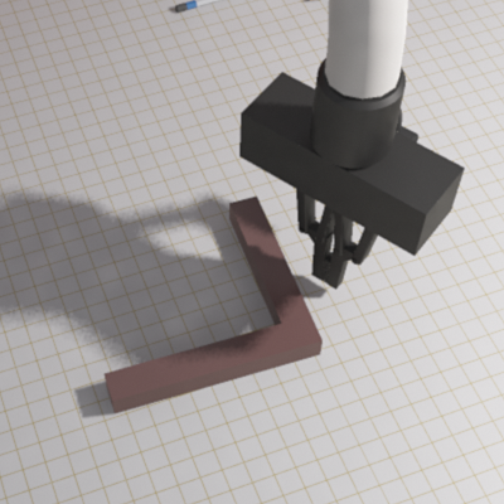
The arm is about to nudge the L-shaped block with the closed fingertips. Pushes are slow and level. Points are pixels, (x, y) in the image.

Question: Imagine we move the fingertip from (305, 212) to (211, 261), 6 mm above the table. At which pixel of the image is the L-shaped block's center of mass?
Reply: (238, 319)

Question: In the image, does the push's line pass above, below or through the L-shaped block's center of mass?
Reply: Above it

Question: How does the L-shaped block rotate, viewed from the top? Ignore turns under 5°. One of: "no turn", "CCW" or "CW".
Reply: CCW
